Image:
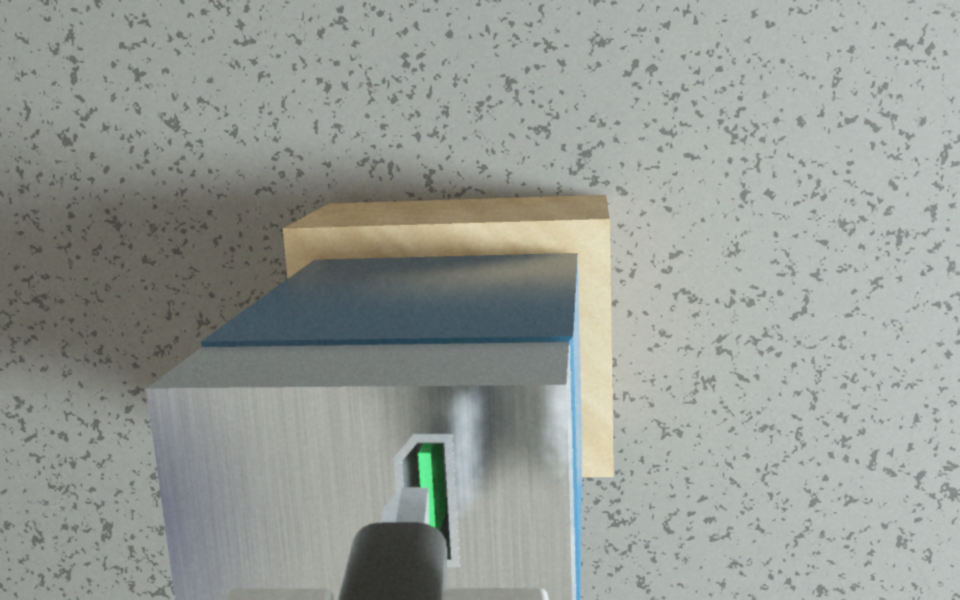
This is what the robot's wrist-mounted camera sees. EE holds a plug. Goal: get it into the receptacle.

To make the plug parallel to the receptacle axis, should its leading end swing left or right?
right

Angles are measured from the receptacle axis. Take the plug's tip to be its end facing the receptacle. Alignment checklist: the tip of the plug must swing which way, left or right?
right

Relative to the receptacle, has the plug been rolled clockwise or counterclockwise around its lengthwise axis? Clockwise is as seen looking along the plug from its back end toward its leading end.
clockwise

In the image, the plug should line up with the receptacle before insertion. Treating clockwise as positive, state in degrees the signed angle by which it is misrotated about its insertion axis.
+3°

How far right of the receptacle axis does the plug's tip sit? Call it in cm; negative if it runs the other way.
-0.02

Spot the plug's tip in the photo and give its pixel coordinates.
[407, 548]

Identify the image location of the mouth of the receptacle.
[426, 501]

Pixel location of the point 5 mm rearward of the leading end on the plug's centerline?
[403, 574]

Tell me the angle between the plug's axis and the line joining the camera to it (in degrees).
29 degrees

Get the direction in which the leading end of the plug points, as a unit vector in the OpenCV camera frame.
[-0.01, -0.25, 0.97]

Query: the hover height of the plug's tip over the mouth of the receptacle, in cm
1.10 cm

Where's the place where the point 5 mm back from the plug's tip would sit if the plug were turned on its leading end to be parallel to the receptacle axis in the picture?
[398, 574]

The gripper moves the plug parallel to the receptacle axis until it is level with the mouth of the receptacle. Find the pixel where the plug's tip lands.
[425, 501]
